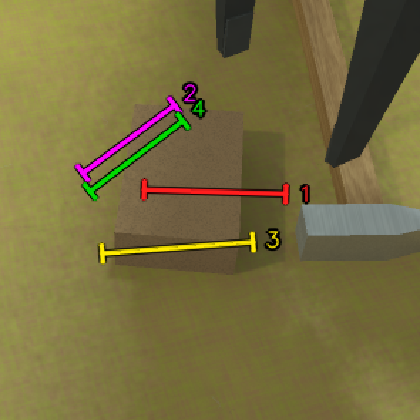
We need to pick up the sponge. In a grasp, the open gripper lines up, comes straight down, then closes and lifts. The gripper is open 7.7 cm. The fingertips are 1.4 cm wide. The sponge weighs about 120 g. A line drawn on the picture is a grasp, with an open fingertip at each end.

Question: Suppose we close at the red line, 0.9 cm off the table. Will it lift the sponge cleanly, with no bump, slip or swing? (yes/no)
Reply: no
